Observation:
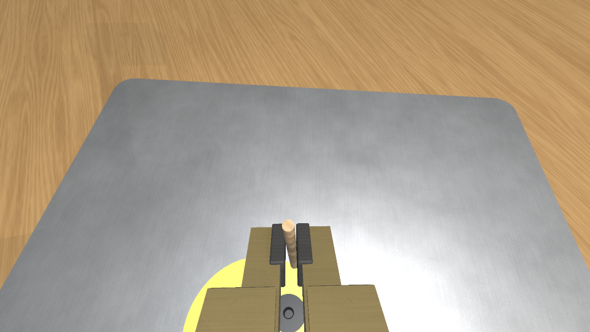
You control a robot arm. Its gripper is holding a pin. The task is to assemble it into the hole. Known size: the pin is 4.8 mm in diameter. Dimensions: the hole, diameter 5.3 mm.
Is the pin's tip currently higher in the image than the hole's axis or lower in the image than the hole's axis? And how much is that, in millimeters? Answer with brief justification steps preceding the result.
Bottom at [294, 264], hole at [288, 312]
Gap along the axis ≈ 7.3 mm
Pushed straight in, it lands at [294, 266]
Its miss has a component of 45.9 px up in the image
Scale that way ≈ 1.82 px/mm
Offset = 45.9 / 1.82 = 25.2 mm
Final answer: Higher, 25.2 mm
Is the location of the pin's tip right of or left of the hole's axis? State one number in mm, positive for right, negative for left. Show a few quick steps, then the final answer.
Bottom at [294, 264], hole at [288, 312]
Gap along the axis ≈ 7.3 mm
Pushed straight in, it lands at [294, 266]
Its miss has a component of 5.5 px right
Scale that way ≈ 1.67 px/mm
Offset = 5.5 / 1.67 = 3.3 mm
Final answer: +3.3
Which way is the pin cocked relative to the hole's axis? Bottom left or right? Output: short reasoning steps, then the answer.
Bottom at [294, 264]
50 mm back along its center line: [290, 239]
If it were straight, that would be at [295, 242]
The difference has a component of 4.8 px left
At about 2.28 px/mm, that's 4.8 / 2.28 = 2.1 mm
Its top leans asin(2.1 / 50) = 2° that way, so its bottom points right
Final answer: Right
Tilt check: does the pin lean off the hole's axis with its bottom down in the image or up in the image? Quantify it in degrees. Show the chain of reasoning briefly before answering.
Bottom at [294, 264]
50 mm back along its center line: [290, 239]
If it were straight, that would be at [295, 242]
The difference has a component of 2.1 px up in the image
At about 2.27 px/mm, that's 2.1 / 2.27 = 0.9 mm
Its top leans asin(0.9 / 50) = 1° that way, so its bottom points down in the image
Final answer: Down, 1 degree
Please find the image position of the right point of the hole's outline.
[293, 312]
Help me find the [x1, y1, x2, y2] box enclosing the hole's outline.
[283, 307, 293, 318]
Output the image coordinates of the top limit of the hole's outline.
[288, 307]
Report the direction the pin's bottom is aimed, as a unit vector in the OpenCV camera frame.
[0.03, 0.52, 0.85]
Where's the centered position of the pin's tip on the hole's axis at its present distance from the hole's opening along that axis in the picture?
[288, 312]
